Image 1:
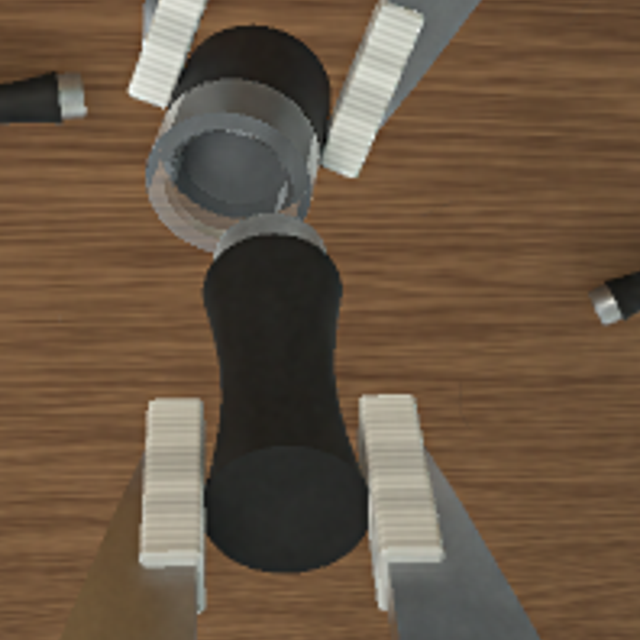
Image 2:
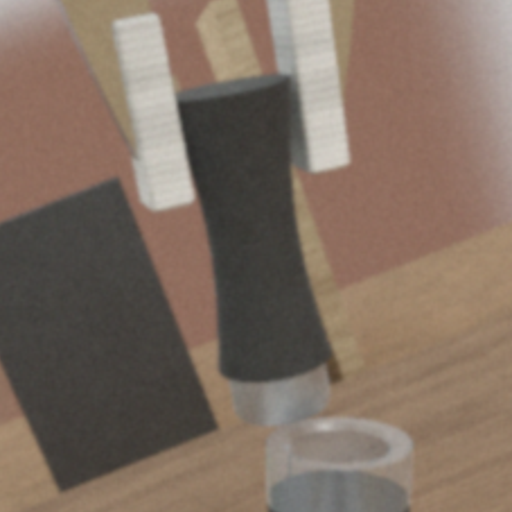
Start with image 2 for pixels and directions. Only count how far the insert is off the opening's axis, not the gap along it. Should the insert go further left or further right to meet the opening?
right

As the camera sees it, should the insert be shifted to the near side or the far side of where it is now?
the near side

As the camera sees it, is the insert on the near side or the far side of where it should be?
the far side

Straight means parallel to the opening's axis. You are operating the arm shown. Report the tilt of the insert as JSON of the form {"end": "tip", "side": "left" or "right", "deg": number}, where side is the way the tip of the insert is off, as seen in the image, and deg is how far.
{"end": "tip", "side": "right", "deg": 9}

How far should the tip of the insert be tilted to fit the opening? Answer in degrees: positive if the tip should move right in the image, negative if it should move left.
-9°

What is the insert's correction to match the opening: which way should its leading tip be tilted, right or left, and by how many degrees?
Left, 9 degrees

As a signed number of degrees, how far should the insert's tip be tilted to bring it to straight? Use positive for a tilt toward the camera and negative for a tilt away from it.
+5°
